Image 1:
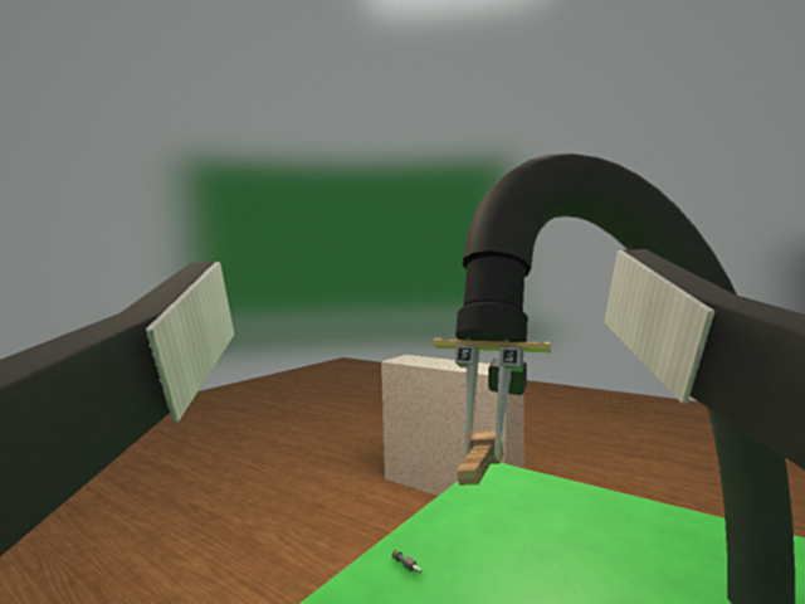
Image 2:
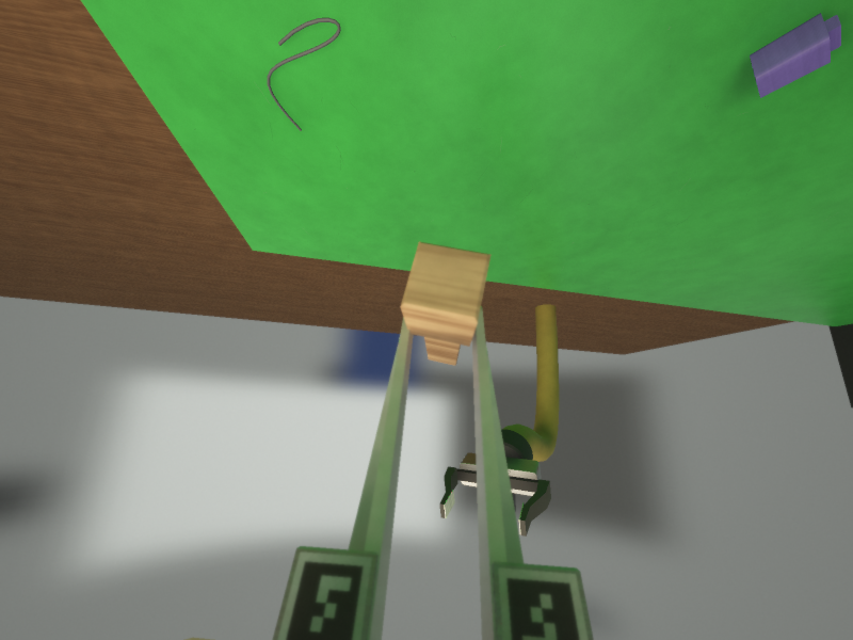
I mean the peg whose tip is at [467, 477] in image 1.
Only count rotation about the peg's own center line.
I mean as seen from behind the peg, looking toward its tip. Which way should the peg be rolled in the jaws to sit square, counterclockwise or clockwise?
Counterclockwise
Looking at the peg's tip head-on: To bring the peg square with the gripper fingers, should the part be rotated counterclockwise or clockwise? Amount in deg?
11° clockwise
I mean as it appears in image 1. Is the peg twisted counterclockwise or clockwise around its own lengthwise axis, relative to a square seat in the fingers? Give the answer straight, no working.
Counterclockwise
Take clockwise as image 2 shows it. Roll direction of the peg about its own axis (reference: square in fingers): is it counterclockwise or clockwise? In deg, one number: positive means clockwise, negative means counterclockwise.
11
